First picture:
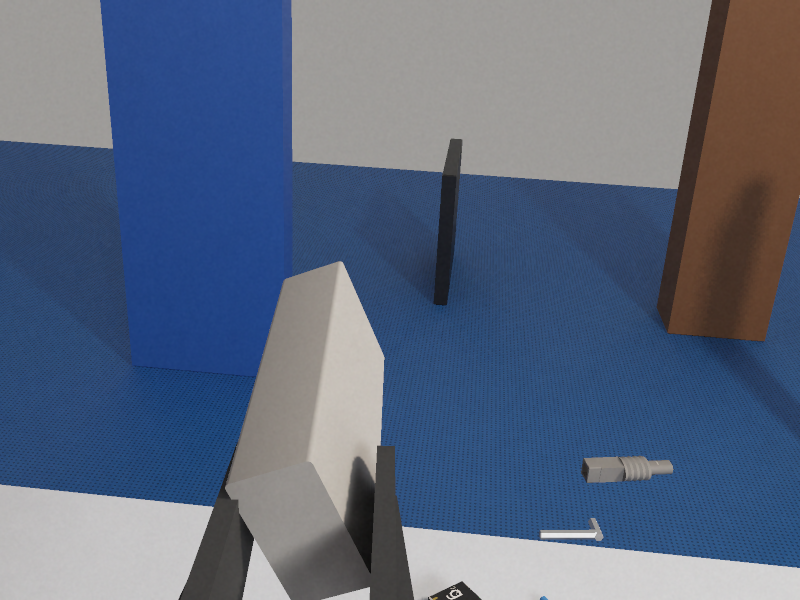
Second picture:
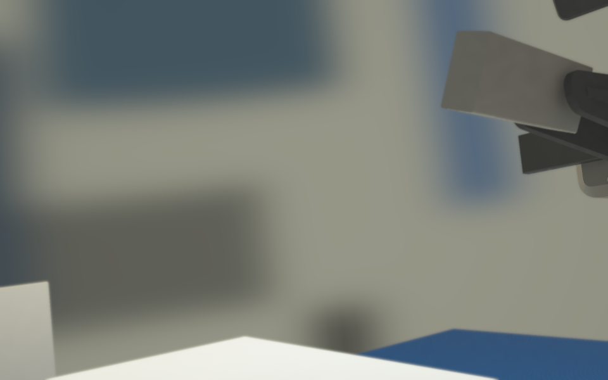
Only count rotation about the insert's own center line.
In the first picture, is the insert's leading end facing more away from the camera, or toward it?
away
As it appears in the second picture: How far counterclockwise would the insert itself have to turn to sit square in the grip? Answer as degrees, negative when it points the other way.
23
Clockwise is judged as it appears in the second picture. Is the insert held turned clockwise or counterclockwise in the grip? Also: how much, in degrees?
23° clockwise
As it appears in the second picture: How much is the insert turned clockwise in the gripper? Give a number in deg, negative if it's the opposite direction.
23
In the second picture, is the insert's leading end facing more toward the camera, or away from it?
toward
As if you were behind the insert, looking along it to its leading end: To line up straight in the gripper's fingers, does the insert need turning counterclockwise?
no
